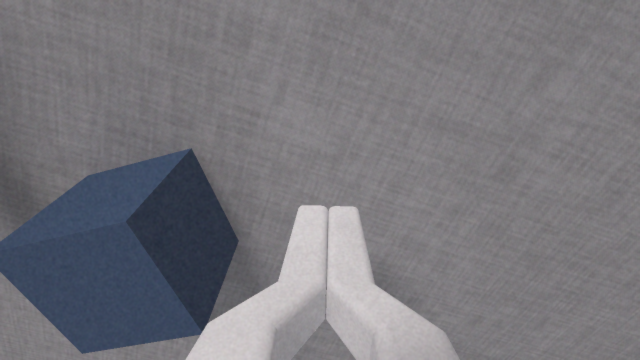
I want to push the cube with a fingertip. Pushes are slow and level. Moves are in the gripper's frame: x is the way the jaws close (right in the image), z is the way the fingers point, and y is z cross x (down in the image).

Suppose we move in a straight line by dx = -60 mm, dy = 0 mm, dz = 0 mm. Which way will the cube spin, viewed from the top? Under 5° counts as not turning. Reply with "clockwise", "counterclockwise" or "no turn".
counterclockwise

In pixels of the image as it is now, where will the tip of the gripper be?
(135, 219)

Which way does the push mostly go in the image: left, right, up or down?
left

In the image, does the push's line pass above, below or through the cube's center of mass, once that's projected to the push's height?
Above it
